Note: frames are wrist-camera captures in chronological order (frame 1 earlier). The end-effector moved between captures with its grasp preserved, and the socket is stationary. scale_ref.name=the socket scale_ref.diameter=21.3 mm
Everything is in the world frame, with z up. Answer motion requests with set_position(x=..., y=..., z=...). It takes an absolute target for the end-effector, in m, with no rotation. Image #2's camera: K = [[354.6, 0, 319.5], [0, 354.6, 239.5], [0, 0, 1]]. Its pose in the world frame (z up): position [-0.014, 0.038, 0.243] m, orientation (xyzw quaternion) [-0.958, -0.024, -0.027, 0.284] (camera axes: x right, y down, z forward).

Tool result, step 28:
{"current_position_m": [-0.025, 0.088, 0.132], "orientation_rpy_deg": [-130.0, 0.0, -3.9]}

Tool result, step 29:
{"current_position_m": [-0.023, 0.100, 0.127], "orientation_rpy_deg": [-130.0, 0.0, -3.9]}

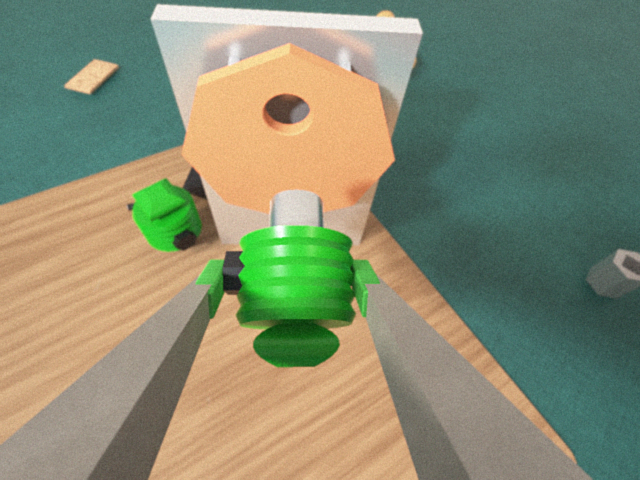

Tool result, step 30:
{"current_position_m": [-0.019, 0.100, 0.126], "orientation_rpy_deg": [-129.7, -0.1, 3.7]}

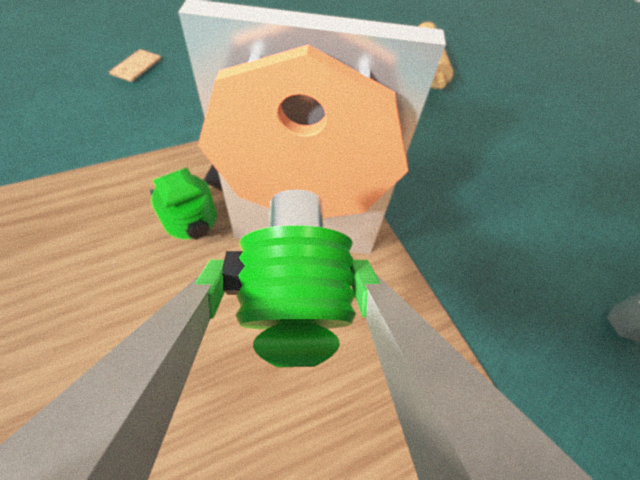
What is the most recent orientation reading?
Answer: [-129.7, -0.1, 3.7]
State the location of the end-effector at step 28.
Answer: [-0.025, 0.088, 0.132]
